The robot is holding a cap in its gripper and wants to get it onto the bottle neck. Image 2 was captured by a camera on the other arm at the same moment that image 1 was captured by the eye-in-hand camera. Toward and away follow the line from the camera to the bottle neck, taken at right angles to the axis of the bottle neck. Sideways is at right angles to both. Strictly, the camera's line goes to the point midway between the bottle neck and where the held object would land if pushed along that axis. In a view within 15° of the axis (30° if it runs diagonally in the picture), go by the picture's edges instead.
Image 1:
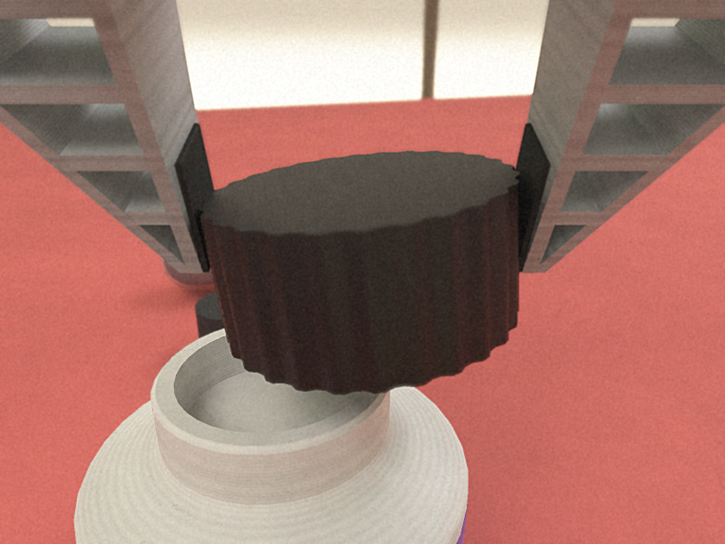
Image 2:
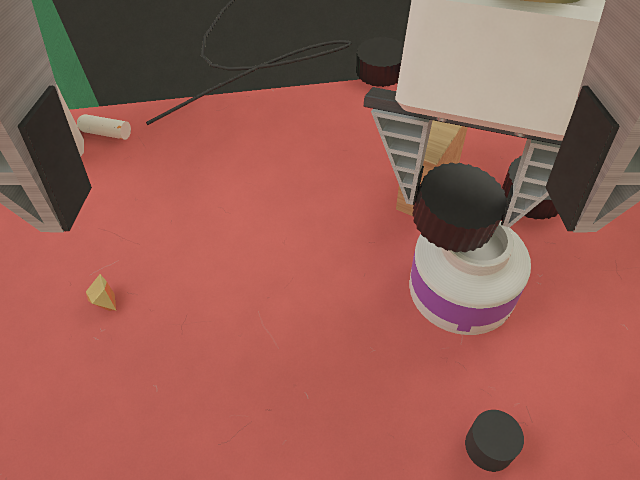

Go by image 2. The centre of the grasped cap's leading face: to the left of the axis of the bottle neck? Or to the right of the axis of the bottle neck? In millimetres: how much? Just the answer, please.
15.7 mm left
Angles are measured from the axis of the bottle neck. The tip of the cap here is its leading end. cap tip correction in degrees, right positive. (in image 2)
6
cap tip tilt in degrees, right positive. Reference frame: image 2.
-6
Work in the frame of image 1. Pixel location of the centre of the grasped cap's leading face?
(371, 310)
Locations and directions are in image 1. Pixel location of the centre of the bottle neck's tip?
(273, 370)
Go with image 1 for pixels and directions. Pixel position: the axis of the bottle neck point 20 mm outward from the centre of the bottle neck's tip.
(265, 254)
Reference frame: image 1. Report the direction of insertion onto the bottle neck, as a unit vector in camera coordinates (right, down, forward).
[0.00, 0.92, 0.38]
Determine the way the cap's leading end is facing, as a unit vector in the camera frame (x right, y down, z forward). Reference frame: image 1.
[0.10, 0.92, 0.38]
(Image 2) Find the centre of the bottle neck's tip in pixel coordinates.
(478, 237)
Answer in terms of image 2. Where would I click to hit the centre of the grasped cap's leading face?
(453, 218)
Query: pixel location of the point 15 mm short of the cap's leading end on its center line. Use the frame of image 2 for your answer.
(460, 200)
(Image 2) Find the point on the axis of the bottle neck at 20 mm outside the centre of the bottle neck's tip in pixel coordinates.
(486, 213)
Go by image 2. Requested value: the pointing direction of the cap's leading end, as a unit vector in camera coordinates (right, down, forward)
[-0.06, 0.59, 0.81]
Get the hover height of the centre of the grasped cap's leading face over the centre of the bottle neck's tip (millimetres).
10.7
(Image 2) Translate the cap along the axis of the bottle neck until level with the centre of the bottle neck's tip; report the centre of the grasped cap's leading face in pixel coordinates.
(449, 230)
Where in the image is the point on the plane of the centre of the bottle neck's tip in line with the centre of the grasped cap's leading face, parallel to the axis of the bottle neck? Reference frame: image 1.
(370, 369)
